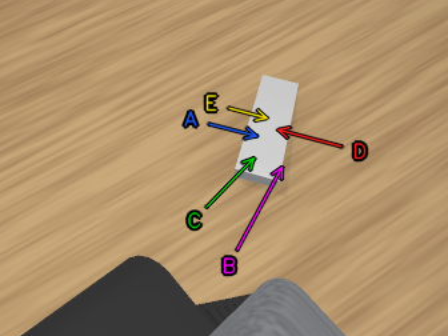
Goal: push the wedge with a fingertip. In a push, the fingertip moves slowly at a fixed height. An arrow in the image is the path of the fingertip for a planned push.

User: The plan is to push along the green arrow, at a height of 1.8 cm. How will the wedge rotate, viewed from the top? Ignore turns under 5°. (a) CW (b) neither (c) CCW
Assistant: b
